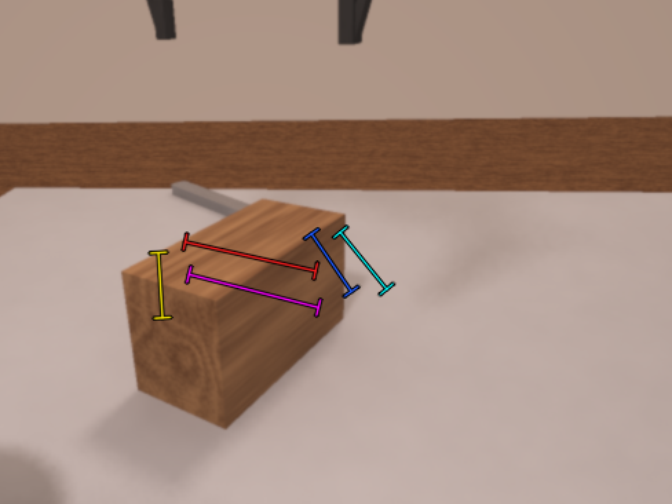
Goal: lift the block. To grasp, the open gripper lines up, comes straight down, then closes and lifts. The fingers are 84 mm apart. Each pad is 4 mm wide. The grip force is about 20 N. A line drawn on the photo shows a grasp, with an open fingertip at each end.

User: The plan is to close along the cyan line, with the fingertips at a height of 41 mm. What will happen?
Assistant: The fingers miss it, and close on air.
